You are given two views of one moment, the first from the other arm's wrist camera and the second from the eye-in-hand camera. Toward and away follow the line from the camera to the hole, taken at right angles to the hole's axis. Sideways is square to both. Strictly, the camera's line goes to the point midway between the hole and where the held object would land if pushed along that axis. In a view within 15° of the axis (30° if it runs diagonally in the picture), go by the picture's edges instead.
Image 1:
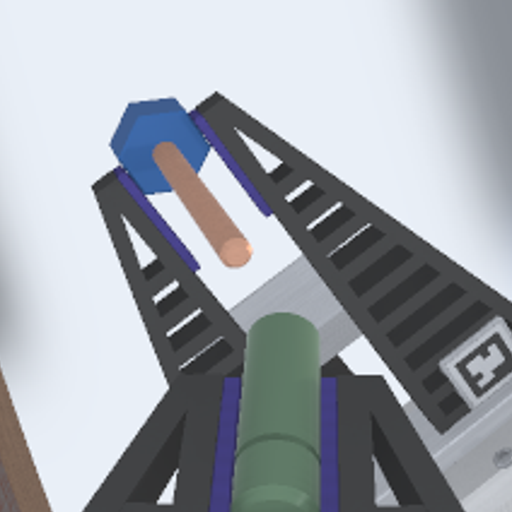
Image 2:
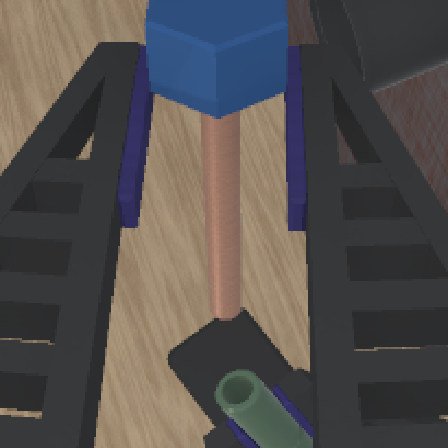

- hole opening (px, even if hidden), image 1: [283, 339]
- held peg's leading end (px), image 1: [237, 255]
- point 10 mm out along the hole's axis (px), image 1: [286, 291]
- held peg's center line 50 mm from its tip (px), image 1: [163, 151]
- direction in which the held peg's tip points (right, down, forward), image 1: [0.35, 0.29, -0.89]
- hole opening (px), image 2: [237, 389]
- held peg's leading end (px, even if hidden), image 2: [225, 309]
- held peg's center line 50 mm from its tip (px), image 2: [218, 59]
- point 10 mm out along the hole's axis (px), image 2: [214, 365]
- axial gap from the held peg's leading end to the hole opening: 29.5 mm
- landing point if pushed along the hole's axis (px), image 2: [292, 390]
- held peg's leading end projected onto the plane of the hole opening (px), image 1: [221, 385]
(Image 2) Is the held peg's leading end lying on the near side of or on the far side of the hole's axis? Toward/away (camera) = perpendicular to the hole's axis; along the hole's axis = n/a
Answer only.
near side
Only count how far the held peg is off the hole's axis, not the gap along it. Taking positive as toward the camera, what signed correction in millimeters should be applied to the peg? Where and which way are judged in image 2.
-7.5 mm
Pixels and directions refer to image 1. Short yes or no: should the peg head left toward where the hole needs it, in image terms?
No
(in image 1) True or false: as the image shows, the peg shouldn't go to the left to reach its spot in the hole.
True
